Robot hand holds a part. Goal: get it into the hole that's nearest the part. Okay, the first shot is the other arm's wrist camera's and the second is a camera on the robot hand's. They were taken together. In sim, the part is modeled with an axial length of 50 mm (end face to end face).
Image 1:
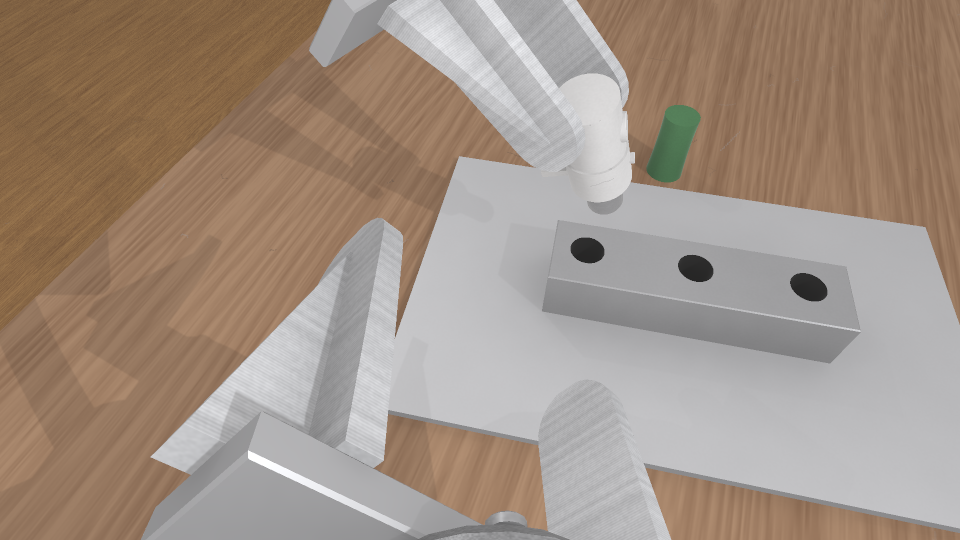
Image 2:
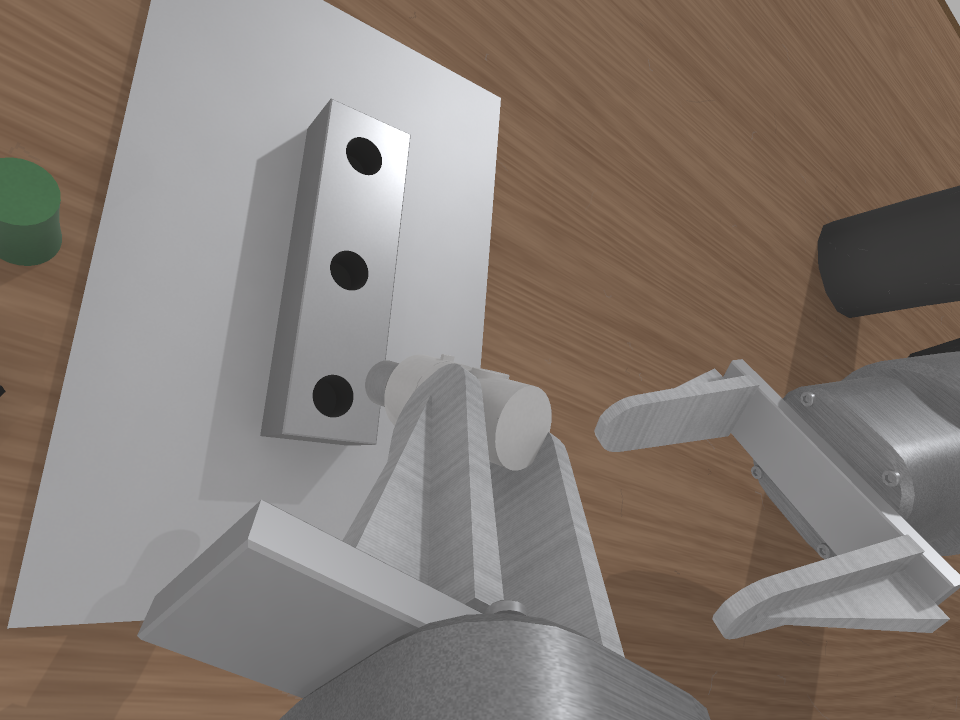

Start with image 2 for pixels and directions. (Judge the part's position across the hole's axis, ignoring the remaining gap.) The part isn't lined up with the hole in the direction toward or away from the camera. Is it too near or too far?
Too far

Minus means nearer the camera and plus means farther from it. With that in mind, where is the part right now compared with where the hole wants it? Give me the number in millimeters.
+2 mm

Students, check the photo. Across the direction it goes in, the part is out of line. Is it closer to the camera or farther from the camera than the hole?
Farther

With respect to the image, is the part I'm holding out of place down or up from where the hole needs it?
up

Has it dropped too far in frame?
No

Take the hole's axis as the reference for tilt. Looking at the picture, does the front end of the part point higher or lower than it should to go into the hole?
higher

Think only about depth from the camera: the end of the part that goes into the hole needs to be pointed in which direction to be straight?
Away from the camera

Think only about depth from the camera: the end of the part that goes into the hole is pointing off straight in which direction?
Toward the camera
